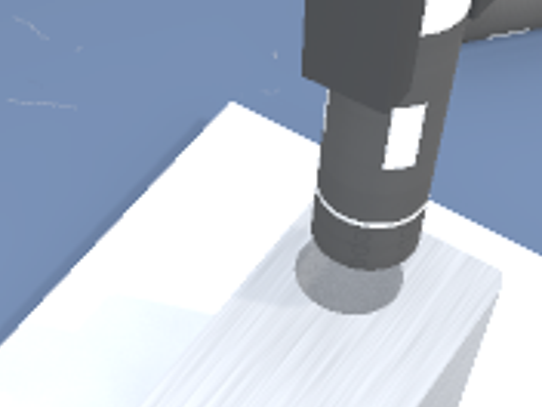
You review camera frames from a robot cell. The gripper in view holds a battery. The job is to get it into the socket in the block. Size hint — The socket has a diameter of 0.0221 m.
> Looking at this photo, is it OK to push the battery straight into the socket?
No. Swing the battery's top 2° right and 2° closer to the camera, pivoting on its tip. Move the battery 1 mm left and 2 mm farther from the camera. Then push it straight in.
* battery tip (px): (365, 231)
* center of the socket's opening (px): (349, 272)
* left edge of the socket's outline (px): (295, 261)
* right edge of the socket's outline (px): (402, 282)
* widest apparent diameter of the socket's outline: 109 px
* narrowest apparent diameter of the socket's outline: 83 px
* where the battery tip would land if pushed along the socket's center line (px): (355, 279)
